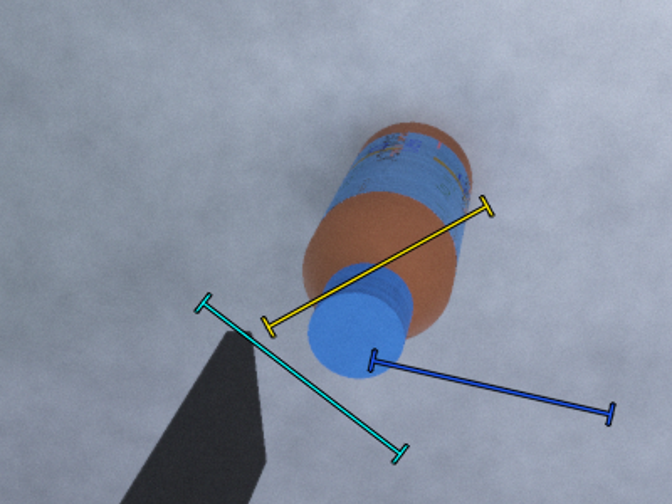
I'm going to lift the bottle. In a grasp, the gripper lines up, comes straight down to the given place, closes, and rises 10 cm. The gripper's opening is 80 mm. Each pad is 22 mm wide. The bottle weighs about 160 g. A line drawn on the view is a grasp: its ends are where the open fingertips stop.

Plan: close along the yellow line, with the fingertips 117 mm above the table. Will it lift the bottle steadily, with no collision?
Yes
